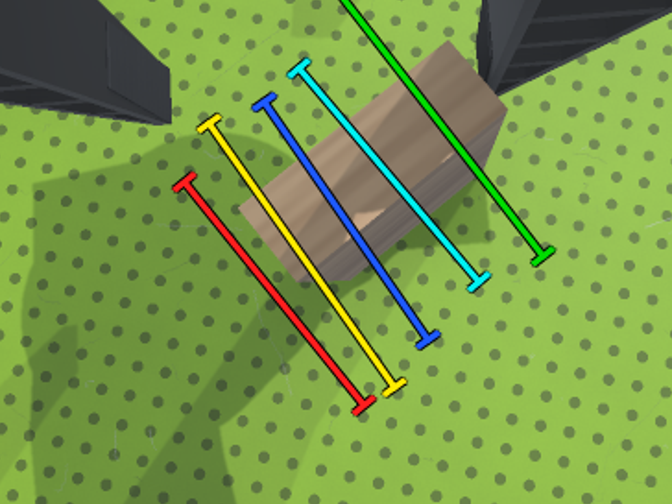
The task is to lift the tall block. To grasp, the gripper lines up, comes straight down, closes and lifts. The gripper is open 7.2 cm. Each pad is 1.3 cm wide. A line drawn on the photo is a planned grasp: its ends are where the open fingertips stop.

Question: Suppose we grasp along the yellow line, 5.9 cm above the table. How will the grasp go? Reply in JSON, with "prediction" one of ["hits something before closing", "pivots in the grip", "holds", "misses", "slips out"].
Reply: {"prediction": "holds"}
